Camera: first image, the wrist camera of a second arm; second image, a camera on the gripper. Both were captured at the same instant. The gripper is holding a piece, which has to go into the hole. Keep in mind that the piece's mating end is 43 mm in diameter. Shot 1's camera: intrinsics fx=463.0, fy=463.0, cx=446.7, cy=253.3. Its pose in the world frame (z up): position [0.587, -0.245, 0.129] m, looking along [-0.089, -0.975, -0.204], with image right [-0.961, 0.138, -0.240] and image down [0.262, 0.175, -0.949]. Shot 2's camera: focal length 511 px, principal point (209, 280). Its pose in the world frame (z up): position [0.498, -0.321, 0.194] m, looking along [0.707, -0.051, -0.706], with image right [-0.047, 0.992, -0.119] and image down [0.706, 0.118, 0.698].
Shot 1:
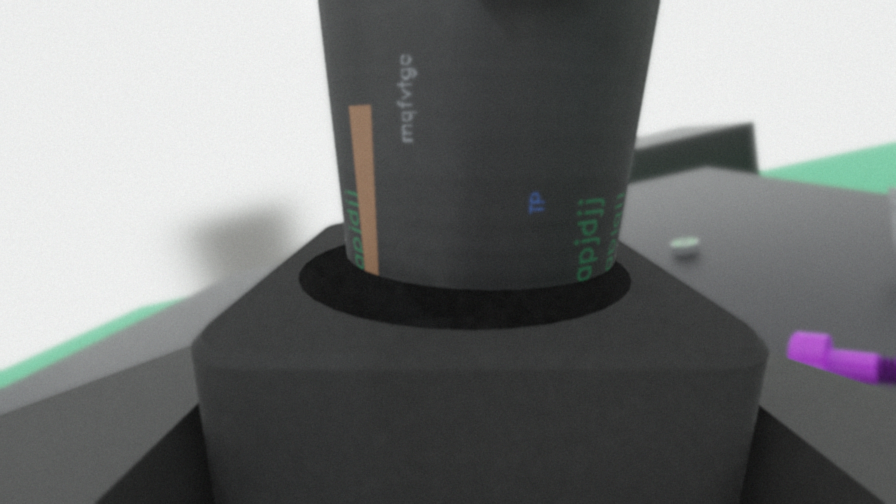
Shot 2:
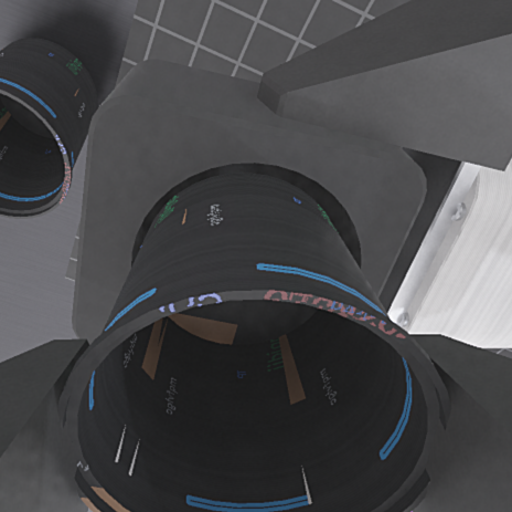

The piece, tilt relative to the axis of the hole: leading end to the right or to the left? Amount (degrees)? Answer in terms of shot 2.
0 deg
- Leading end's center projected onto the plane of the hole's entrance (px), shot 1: (478, 260)
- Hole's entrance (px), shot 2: (245, 274)
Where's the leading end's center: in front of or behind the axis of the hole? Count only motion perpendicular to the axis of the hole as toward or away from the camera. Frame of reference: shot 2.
In front
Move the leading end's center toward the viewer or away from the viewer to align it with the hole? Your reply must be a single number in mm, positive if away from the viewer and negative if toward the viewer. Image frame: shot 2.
3.1
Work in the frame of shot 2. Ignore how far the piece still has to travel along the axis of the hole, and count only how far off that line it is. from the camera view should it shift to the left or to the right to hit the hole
to the right
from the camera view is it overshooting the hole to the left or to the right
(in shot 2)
to the left
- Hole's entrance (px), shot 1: (462, 263)
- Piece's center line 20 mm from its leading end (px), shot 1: (481, 122)
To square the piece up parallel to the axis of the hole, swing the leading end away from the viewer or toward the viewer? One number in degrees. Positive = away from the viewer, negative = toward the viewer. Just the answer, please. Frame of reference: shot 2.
-1
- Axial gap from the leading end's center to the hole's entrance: 2.3 mm
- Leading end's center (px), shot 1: (478, 247)
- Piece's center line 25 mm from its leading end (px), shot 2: (244, 337)
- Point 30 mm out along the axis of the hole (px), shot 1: (464, 67)
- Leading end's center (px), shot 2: (240, 267)
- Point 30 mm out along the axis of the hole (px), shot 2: (252, 361)
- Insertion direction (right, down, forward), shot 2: [0.02, -0.53, 0.85]
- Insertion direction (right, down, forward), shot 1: [0.00, 0.96, 0.26]
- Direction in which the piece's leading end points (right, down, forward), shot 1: [-0.01, 0.97, 0.26]
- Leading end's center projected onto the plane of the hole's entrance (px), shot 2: (239, 262)
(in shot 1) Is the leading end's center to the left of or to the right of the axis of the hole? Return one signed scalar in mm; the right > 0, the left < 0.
2.5
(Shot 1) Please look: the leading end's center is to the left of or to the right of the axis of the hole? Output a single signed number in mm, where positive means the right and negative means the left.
2.5
